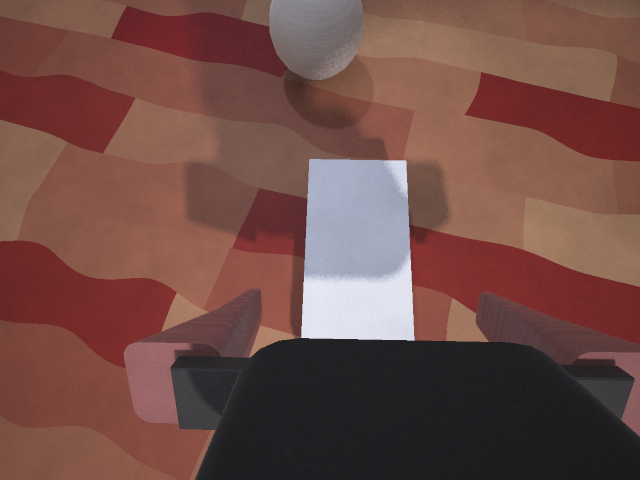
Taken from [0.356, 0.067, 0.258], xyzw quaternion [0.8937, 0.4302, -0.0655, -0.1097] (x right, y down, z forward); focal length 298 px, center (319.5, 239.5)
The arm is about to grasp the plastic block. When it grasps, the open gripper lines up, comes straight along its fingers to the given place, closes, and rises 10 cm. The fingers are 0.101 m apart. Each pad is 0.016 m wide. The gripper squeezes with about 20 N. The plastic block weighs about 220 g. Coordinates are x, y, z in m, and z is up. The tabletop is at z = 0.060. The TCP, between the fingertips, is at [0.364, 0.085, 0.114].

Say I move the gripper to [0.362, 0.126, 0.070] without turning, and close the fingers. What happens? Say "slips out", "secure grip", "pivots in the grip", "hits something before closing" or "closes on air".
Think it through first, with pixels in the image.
Open fingertips: [325, 263] and [485, 265]
Their height above the table: 0.010 m
Way in: a finger hits the plastic block at [316, 296].
Answer: hits something before closing

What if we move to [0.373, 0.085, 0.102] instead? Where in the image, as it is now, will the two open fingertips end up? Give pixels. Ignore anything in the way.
[276, 319] and [478, 323]
